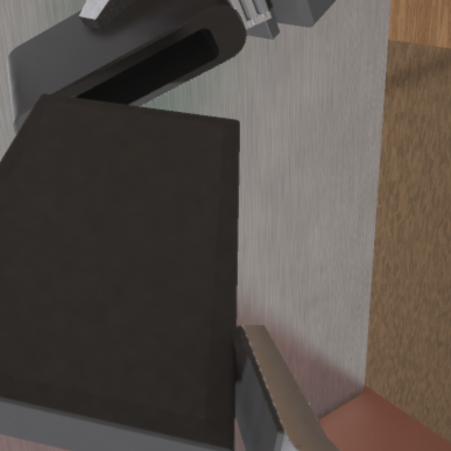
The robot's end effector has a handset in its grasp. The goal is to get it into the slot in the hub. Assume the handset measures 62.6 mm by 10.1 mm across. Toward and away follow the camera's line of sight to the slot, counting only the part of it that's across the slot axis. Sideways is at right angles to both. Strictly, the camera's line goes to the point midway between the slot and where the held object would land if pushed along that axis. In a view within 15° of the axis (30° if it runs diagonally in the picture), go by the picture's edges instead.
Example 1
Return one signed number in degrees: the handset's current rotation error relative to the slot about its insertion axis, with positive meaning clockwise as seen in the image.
30

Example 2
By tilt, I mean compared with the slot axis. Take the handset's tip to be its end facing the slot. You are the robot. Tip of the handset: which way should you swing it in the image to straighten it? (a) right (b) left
b

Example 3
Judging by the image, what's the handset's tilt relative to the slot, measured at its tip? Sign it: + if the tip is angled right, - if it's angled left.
17°

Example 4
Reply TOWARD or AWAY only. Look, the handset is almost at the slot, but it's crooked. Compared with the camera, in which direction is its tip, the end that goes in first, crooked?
AWAY

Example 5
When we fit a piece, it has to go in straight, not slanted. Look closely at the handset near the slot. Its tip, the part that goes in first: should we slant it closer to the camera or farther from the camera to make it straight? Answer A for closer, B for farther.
A

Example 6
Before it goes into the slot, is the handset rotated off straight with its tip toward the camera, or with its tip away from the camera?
It's rotated with its tip away from the camera.
